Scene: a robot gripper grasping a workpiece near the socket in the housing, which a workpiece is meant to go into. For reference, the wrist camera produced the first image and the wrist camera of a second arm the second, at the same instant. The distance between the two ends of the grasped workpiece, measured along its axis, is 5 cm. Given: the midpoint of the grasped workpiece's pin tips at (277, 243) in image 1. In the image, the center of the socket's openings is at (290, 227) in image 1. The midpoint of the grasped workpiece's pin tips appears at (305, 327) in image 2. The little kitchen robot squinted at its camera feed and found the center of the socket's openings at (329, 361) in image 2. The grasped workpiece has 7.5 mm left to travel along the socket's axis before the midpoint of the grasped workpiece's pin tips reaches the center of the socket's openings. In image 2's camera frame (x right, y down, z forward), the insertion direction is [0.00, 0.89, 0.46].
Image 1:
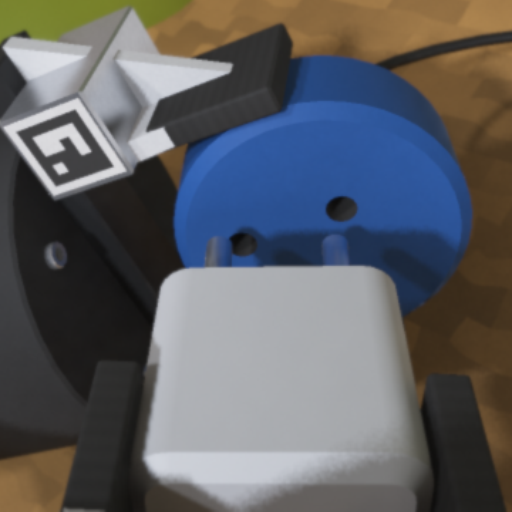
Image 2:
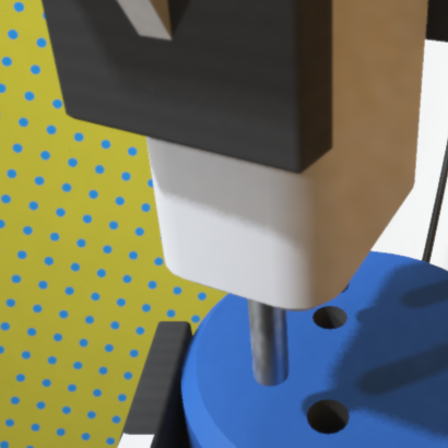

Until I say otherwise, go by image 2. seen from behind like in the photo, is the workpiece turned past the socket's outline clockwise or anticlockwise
clockwise
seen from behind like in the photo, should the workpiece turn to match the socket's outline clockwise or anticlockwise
anticlockwise
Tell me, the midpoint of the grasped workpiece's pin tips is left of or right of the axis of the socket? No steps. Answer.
Left
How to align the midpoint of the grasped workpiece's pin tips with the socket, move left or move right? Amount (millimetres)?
3.2 mm right
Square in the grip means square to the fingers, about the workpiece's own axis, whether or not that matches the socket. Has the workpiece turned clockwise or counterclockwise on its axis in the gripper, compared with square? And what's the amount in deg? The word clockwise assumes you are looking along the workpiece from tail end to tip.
3° counterclockwise
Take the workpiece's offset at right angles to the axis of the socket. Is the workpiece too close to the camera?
Yes.
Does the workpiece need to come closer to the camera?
No.
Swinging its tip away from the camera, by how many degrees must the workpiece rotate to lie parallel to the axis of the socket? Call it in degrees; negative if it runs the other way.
0
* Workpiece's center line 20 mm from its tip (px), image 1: (278, 331)
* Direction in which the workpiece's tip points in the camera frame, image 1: [0.03, -0.53, 0.85]
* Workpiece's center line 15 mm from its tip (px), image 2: (303, 233)
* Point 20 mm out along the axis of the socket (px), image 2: (328, 245)
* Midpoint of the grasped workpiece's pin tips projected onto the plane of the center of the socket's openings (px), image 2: (306, 368)
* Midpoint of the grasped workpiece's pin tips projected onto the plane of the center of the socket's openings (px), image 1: (276, 216)
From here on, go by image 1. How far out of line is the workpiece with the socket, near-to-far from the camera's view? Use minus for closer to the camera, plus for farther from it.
-2.4 mm
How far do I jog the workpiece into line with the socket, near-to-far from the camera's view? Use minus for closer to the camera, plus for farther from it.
+2.4 mm
